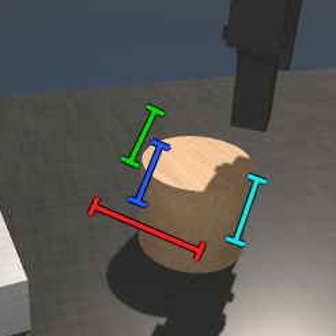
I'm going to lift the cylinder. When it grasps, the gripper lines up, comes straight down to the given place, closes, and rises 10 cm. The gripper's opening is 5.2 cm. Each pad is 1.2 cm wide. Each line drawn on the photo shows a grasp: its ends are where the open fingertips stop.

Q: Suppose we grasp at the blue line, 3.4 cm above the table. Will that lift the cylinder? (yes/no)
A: no
